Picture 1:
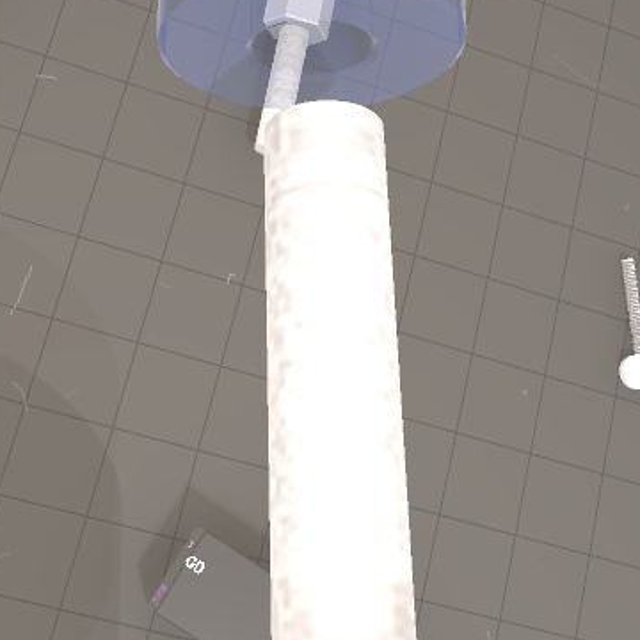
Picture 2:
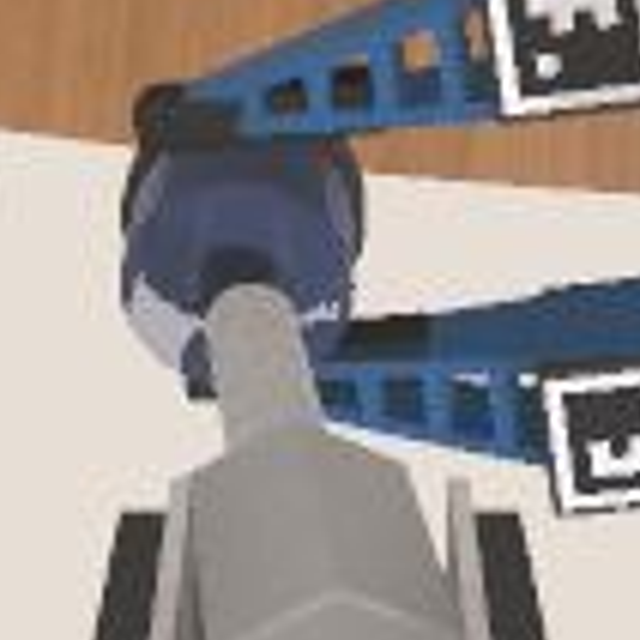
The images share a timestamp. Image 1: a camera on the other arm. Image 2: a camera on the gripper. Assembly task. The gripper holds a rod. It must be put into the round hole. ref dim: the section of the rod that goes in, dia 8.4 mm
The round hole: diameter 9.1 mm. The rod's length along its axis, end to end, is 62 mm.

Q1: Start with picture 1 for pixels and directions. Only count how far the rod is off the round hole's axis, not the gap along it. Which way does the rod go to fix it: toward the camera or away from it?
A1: Away from the camera, 1.4 mm.
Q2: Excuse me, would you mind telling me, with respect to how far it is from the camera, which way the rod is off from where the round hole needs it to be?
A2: Too near the camera
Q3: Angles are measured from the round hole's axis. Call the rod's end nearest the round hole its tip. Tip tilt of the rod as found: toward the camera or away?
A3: As found, the tip is tilted 7° away from the camera.
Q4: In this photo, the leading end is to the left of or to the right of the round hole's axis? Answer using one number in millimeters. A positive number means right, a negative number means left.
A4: 0.7
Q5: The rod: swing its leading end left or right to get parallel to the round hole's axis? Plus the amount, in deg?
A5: Right, 1°
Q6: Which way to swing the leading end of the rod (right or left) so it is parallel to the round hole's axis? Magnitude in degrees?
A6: Right, 1°
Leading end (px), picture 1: (323, 131)
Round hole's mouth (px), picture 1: (312, 52)
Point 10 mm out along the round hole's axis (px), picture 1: (315, 181)
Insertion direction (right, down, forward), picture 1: [-0.02, -0.96, 0.27]
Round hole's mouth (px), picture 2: (236, 289)
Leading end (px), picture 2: (250, 323)
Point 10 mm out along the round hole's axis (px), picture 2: (232, 334)
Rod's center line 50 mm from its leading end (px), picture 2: (316, 611)
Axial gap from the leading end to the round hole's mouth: 6.8 mm
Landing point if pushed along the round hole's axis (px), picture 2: (252, 293)
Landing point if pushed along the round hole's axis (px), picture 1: (321, 43)
